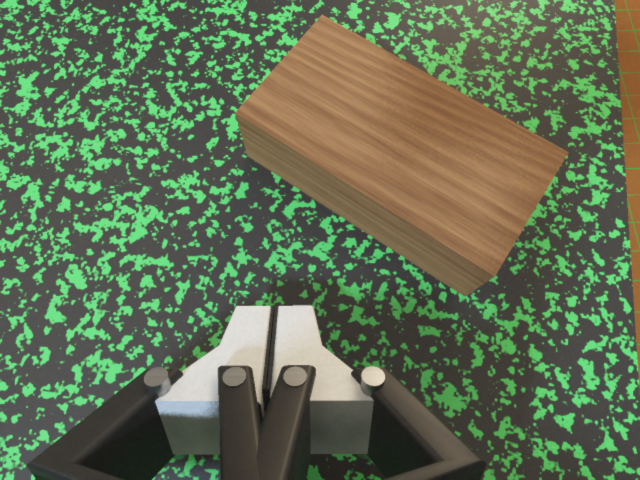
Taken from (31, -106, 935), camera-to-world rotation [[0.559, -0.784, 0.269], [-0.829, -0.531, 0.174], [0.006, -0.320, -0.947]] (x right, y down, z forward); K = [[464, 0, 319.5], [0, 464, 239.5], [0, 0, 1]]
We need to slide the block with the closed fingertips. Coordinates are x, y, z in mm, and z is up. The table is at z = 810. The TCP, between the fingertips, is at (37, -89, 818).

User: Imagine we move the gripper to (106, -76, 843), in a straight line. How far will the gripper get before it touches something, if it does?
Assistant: About 34 mm

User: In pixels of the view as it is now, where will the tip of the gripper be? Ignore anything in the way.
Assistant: (389, 52)

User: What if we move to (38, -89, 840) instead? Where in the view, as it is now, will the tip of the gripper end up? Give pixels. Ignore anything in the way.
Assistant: (269, 317)

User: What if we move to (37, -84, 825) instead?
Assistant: (255, 316)
